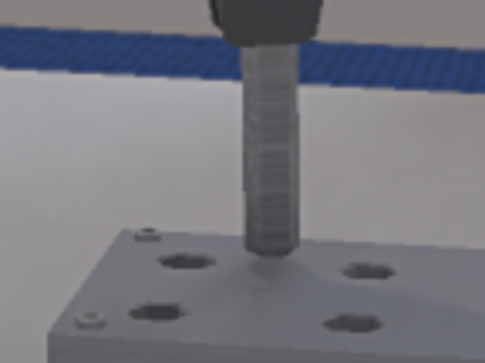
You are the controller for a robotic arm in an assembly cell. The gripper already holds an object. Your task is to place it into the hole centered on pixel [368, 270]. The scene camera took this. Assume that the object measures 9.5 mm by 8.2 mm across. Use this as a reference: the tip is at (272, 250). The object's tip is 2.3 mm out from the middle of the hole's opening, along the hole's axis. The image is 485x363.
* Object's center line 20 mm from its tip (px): (270, 134)
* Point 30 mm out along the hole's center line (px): (373, 93)
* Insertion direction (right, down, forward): [-0.03, 0.98, 0.18]
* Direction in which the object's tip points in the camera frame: [0.01, 0.98, 0.22]
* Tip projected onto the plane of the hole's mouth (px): (271, 263)
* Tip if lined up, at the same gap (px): (368, 257)
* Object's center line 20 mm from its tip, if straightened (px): (275, 133)
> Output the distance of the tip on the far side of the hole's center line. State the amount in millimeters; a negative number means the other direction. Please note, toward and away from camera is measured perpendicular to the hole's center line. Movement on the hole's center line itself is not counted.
2.7
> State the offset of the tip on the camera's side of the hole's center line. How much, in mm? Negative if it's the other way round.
-2.7
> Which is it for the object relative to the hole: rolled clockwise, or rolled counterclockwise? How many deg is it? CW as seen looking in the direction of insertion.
Unclear from this view: probably between 5° counterclockwise and 33° counterclockwise. A closer look or another angle would help.
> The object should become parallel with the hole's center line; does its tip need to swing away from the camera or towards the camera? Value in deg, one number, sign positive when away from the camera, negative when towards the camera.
-3
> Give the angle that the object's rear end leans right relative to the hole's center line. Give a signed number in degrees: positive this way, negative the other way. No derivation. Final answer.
-2
